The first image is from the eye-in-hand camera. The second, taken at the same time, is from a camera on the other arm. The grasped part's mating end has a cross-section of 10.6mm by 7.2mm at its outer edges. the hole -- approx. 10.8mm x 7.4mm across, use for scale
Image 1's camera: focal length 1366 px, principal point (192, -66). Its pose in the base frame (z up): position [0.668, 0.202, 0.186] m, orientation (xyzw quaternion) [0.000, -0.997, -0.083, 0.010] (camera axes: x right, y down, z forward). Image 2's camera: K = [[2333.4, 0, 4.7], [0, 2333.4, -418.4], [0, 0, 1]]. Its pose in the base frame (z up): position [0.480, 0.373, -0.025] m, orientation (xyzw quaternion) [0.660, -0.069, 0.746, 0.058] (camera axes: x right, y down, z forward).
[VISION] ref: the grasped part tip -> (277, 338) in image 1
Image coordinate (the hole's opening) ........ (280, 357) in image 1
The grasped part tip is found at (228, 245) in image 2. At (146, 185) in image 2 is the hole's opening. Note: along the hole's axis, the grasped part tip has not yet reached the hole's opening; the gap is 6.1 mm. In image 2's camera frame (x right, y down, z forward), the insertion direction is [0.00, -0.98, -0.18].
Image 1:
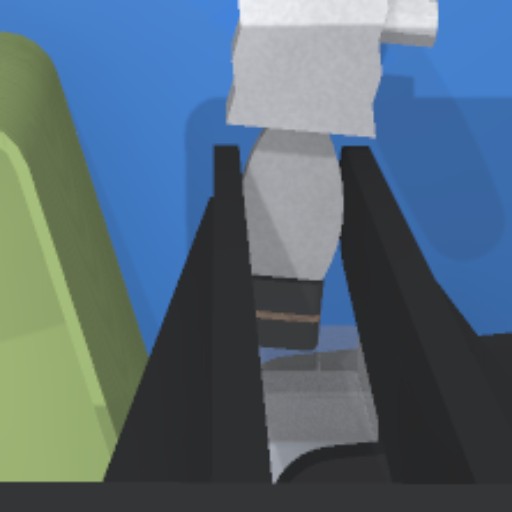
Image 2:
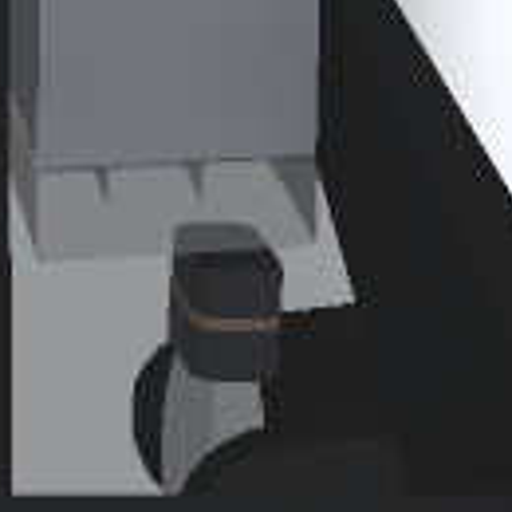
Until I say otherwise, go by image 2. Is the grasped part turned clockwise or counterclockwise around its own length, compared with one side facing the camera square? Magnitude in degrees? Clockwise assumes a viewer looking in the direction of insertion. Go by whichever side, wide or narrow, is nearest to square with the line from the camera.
17 degrees clockwise

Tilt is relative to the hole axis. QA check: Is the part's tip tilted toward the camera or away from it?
The tip is tilted 6° away from the camera.

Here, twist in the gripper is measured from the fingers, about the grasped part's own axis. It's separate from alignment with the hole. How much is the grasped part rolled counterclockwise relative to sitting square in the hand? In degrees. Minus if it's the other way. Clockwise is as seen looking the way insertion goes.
-1

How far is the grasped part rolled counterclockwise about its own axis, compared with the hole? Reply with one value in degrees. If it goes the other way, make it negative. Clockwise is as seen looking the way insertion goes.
-2

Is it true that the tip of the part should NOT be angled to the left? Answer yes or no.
no

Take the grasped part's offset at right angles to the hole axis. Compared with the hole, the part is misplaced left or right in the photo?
Right

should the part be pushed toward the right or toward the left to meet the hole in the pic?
toward the left

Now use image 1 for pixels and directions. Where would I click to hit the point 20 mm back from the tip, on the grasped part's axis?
(291, 192)

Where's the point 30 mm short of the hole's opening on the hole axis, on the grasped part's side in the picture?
(283, 150)

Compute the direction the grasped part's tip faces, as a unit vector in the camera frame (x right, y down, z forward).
[-0.09, 0.99, 0.08]

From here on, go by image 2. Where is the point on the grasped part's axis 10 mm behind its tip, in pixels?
(219, 364)

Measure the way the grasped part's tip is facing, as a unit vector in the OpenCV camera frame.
[0.07, -0.99, -0.08]

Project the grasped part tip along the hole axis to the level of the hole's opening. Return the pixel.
(229, 175)

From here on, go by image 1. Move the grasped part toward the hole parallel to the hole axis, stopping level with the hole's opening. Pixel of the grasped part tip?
(276, 381)
